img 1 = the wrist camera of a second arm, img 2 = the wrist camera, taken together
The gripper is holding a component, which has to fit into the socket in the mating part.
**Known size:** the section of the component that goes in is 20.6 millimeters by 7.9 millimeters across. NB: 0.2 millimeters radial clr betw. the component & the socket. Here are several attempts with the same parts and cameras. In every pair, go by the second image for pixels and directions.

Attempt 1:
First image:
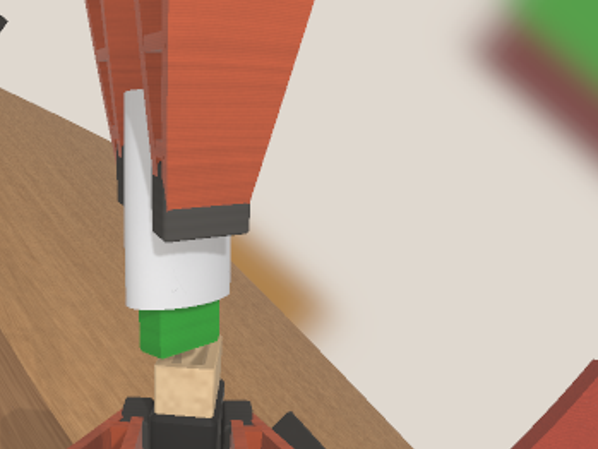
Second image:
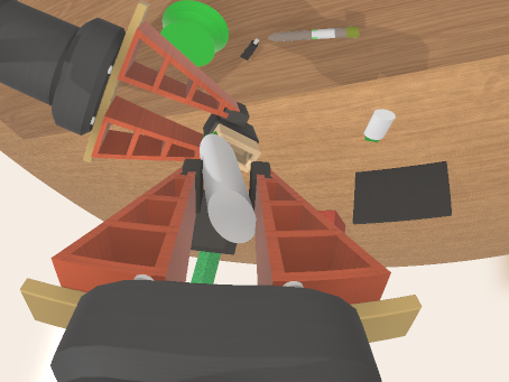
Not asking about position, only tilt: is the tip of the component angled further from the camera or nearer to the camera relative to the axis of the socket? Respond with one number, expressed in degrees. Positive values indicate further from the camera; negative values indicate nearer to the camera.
0

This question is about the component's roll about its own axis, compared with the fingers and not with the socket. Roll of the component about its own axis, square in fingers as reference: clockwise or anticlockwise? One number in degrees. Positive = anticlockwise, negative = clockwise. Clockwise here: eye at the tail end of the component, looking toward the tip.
22

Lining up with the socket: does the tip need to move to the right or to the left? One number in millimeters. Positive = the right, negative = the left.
9.9

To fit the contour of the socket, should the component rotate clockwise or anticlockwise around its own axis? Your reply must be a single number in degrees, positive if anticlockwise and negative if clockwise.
38

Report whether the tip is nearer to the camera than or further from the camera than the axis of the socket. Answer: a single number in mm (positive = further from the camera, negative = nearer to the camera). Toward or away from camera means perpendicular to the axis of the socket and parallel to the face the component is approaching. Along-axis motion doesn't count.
-9.9

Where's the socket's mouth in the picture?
x=234, y=154

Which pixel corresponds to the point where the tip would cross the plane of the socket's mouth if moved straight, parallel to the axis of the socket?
x=215, y=142

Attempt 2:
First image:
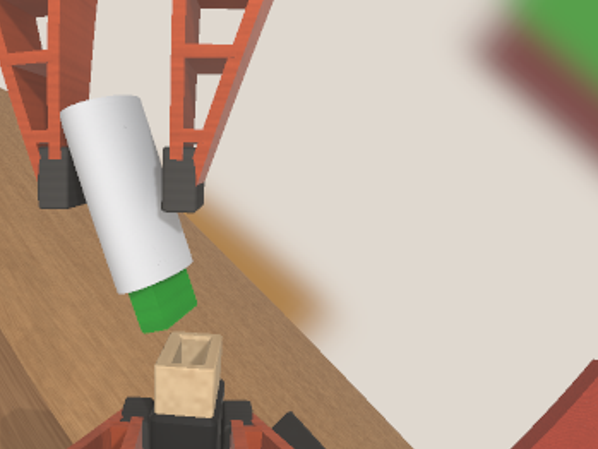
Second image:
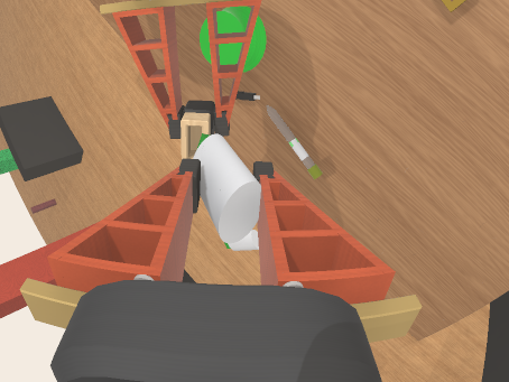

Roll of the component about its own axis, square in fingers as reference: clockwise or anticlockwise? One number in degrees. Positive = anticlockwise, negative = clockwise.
-18

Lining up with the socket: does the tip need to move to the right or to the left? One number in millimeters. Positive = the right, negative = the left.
-5.7

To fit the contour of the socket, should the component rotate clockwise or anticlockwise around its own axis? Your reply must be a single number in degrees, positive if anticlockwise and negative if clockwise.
18

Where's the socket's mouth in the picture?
x=194, y=143

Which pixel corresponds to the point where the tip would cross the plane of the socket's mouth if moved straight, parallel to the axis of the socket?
x=204, y=144

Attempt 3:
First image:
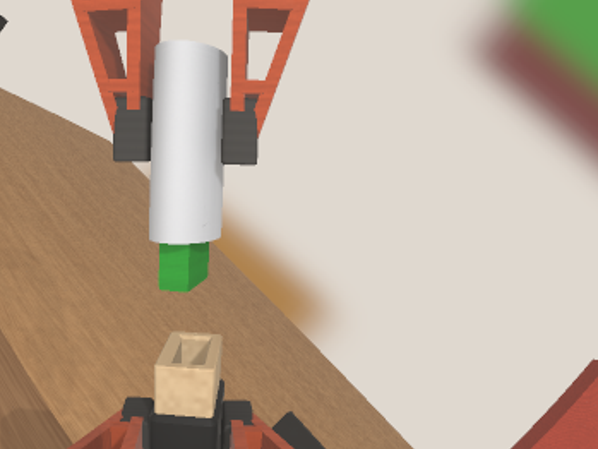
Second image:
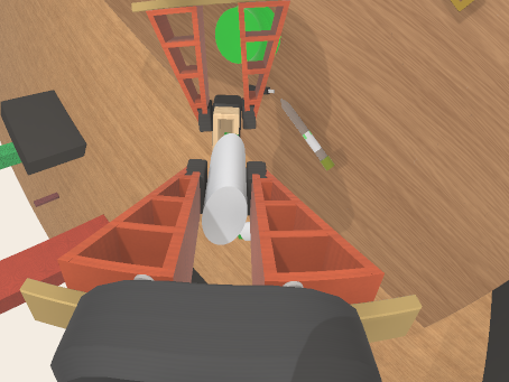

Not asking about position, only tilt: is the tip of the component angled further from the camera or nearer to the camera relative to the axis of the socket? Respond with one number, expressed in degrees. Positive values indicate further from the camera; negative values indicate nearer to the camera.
-1

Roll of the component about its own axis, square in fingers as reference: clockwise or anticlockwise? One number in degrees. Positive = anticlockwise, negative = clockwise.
-9

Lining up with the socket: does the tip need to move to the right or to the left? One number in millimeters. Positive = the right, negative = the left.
-2.1

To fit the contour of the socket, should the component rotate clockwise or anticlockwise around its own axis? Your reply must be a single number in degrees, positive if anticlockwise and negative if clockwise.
9

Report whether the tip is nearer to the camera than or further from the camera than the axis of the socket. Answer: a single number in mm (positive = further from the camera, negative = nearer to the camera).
-0.8

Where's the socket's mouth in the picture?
x=225, y=136

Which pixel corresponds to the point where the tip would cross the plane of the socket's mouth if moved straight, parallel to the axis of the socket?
x=229, y=135

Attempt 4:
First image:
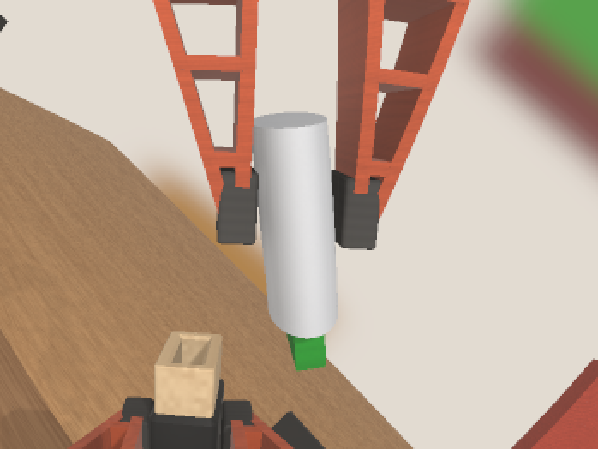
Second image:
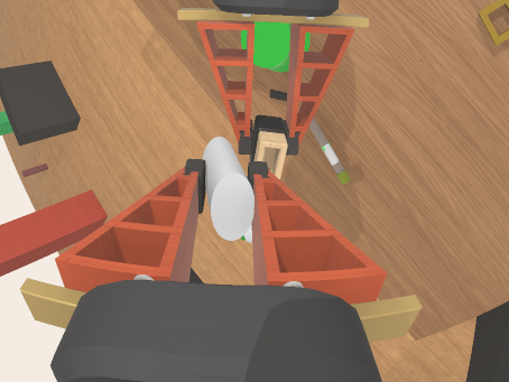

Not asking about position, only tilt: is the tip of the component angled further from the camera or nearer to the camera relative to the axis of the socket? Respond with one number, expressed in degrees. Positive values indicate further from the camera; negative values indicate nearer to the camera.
10

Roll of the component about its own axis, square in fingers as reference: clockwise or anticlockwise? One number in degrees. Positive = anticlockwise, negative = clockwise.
1

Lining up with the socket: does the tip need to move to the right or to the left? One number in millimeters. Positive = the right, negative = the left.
31.3

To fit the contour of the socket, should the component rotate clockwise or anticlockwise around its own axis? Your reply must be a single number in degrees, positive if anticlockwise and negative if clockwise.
-5

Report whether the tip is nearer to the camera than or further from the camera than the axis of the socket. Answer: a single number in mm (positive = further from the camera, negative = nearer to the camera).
-7.8

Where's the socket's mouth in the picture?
x=270, y=164

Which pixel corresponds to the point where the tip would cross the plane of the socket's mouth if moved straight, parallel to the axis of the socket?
x=216, y=153

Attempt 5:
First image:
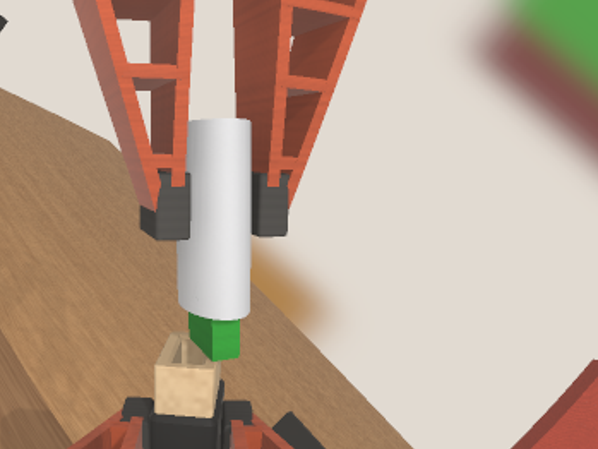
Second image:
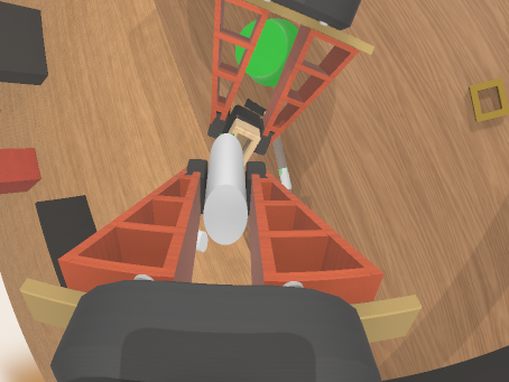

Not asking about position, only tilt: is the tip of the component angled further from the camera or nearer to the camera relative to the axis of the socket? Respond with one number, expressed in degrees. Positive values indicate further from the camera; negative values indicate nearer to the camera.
-1

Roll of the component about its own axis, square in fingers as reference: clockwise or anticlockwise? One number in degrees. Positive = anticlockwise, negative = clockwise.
0

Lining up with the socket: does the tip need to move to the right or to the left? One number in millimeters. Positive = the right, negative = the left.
6.0

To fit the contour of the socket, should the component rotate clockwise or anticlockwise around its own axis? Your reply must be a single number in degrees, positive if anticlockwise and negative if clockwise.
-25

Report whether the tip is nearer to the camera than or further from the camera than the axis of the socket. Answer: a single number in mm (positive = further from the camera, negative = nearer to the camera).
-2.0

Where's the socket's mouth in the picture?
x=236, y=153

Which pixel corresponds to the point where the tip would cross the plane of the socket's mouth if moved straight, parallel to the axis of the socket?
x=226, y=149
